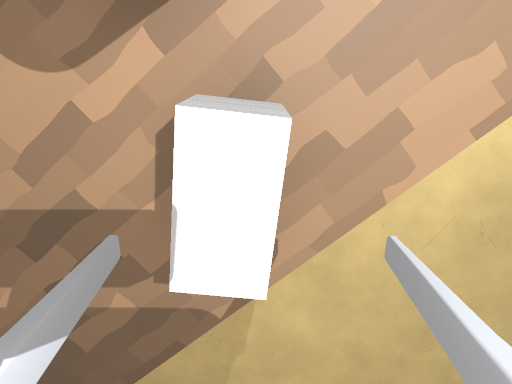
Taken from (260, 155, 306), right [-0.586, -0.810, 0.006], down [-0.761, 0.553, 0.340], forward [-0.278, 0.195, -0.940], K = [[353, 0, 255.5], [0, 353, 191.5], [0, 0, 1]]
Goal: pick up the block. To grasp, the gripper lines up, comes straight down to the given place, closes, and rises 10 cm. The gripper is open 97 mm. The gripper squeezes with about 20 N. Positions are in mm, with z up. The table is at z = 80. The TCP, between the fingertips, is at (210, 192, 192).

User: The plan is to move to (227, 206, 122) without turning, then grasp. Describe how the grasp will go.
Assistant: It's held firmly, and lifts cleanly.
